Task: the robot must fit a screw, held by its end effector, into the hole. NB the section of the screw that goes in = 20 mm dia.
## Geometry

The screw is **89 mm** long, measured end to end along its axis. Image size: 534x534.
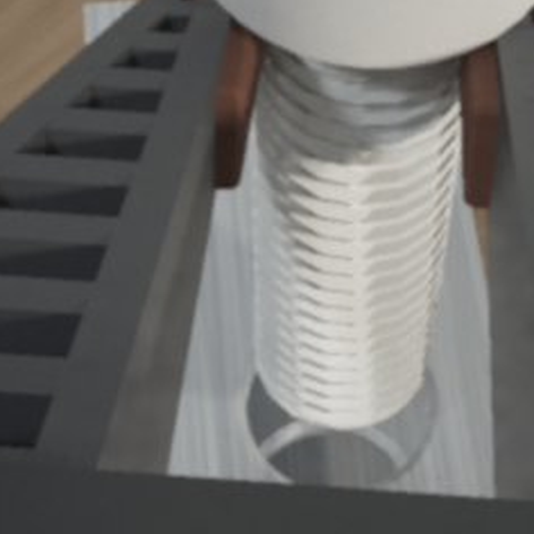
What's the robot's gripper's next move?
It's lined up and straight, so slide it straight in.
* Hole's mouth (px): (337,400)
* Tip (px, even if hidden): (342,349)
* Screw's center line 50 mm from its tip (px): (360,91)
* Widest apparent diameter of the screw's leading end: 162 px
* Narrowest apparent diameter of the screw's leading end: 148 px
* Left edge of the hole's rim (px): (246,393)
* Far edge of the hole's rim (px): (343,317)
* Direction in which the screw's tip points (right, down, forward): [-0.05, 0.67, 0.74]
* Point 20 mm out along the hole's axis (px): (343,316)
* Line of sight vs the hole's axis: 26°
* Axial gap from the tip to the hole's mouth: 12 mm
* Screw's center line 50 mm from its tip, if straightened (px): (361,91)
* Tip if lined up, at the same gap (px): (340,350)
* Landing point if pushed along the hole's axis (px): (338,399)
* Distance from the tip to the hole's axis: 0 mm
